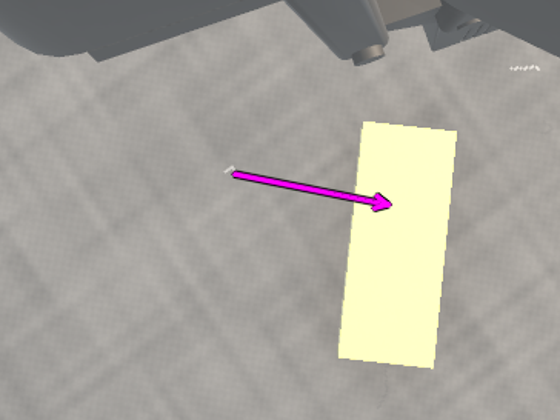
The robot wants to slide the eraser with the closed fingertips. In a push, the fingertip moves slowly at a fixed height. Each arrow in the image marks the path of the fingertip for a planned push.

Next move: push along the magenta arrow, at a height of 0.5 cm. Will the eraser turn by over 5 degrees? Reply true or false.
true
